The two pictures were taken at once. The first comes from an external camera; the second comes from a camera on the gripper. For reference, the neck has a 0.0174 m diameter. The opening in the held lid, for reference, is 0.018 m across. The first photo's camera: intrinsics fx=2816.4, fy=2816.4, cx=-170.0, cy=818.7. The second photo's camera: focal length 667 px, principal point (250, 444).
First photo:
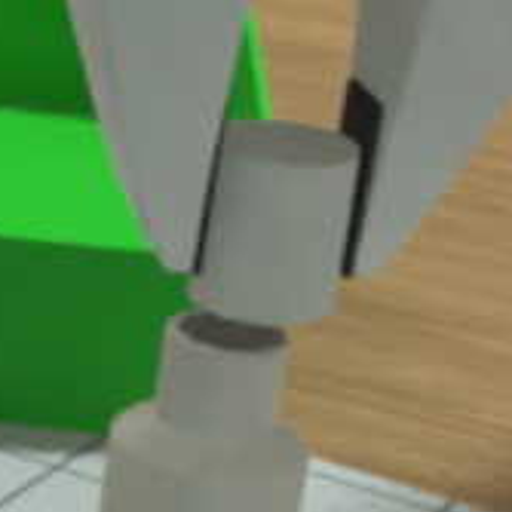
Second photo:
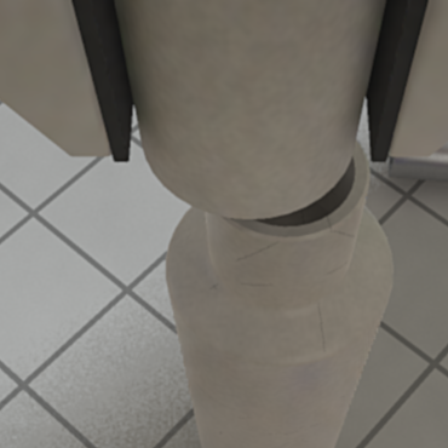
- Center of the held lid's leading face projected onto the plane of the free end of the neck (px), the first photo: (254, 331)

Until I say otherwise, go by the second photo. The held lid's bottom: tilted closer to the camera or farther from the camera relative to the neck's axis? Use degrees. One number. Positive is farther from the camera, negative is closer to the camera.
0
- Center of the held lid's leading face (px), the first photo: (259, 299)
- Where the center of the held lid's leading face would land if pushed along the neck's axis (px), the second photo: (248, 167)
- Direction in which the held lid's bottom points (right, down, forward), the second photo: [-0.01, 0.33, 0.95]
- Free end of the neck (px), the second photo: (285, 168)
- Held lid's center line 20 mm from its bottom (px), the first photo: (281, 160)
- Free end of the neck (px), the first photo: (228, 330)
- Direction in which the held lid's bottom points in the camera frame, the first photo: [-0.07, 0.85, 0.52]
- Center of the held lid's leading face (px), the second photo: (248, 132)
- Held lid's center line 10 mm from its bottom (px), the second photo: (249, 38)
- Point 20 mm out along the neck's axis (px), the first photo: (250, 193)

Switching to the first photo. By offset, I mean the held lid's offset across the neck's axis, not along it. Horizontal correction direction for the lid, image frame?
left
